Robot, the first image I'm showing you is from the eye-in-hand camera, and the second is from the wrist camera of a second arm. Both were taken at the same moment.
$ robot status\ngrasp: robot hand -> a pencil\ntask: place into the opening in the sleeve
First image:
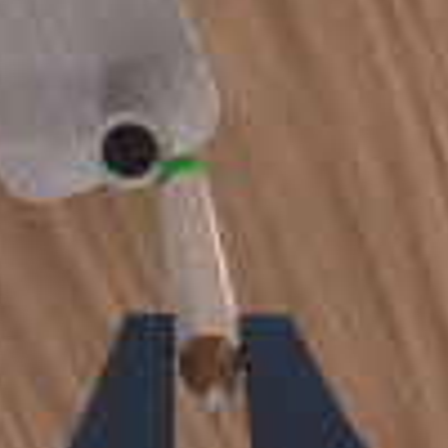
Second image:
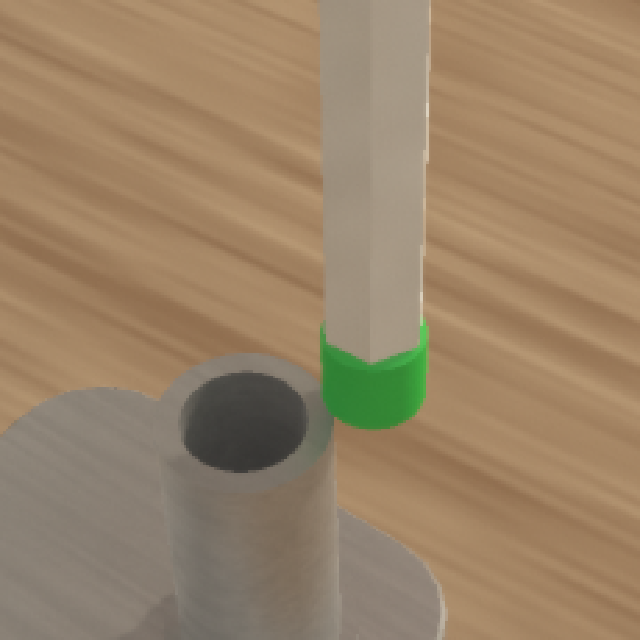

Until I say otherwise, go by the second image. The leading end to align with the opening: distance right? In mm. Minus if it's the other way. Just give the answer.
-13.0

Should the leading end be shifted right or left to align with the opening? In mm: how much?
13.0 mm left

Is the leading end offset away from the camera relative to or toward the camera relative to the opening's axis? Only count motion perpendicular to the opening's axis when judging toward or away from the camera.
away

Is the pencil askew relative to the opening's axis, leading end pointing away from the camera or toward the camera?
toward
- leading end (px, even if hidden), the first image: [182, 177]
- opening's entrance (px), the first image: [129, 150]
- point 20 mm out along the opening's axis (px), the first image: [125, 180]
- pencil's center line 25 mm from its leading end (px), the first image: [188, 213]
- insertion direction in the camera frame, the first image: [0.00, -0.40, 0.91]
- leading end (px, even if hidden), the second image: [373, 397]
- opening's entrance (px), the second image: [243, 421]
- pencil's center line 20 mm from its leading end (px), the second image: [374, 250]
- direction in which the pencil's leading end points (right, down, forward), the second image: [-0.01, 0.68, 0.73]
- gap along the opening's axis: 1.4 mm
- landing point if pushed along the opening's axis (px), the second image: [373, 406]
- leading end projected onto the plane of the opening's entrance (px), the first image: [182, 174]
